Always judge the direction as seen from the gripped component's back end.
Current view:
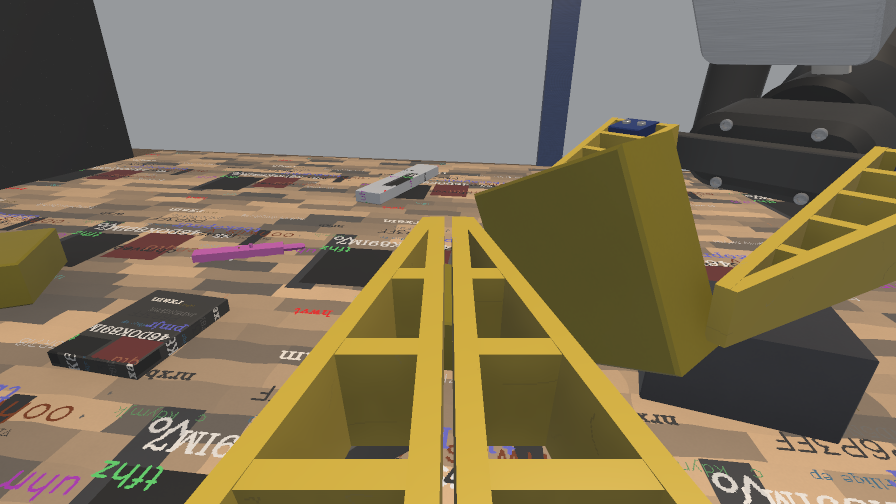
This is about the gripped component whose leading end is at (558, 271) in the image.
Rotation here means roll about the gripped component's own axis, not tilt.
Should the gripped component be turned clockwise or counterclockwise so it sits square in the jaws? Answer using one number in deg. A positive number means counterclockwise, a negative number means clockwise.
24
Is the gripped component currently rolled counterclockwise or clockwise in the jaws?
clockwise
